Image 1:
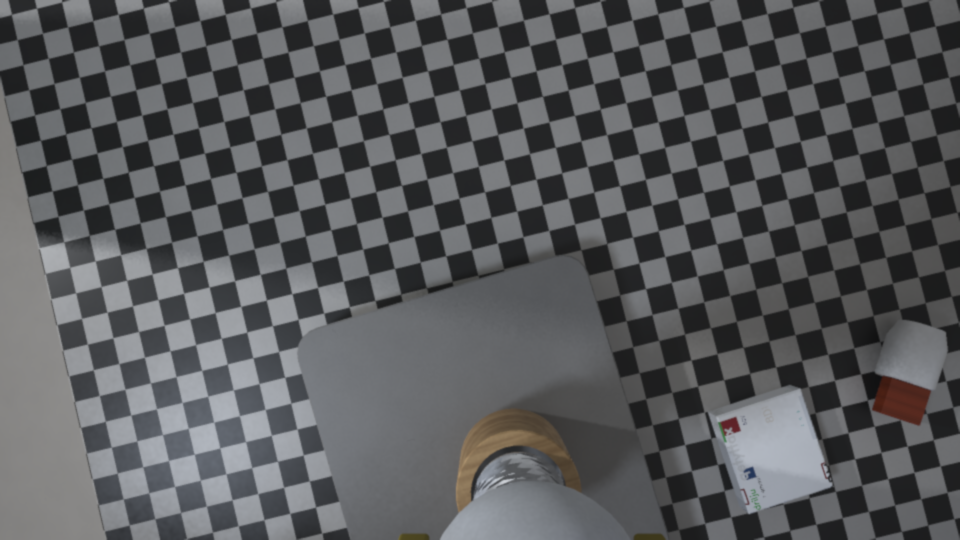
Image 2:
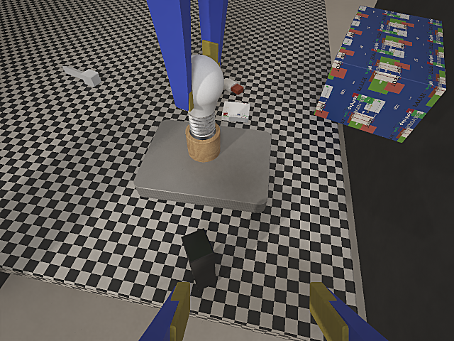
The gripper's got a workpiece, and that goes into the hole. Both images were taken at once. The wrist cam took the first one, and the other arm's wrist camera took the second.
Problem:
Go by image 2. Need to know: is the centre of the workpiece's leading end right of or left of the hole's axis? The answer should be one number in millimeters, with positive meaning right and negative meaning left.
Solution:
0
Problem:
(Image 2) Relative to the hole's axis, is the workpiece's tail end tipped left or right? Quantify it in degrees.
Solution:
Right, 0.1 degrees
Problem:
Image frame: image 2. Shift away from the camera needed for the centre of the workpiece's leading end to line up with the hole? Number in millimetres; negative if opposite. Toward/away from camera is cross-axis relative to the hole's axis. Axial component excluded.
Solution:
0
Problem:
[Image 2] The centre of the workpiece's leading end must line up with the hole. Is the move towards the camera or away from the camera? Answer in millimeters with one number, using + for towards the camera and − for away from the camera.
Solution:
0
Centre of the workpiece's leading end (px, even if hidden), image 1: [519, 496]
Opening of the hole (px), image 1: [518, 493]
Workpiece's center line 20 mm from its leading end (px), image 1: [524, 526]
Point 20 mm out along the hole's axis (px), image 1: [523, 522]
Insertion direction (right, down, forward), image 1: [0.01, 0.02, 1.00]
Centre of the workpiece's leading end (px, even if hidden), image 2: [202, 128]
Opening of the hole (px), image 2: [202, 130]
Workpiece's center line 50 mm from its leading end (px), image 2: [199, 85]
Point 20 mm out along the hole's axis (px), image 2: [201, 115]
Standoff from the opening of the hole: 2 mm
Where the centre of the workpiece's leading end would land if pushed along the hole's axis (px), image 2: [202, 130]
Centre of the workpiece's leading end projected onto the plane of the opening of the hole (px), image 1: [518, 493]
